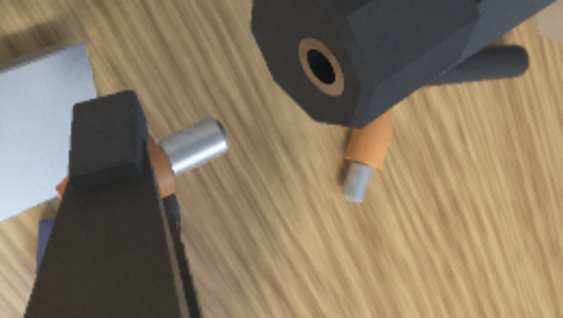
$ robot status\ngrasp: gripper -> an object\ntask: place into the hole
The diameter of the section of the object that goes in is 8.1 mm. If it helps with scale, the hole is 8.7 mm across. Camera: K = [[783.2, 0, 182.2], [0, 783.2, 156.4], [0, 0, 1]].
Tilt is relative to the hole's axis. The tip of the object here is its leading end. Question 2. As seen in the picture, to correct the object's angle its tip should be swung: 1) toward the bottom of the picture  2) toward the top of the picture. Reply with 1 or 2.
2
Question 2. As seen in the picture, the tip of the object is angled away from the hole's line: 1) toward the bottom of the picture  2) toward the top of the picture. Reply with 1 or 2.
1
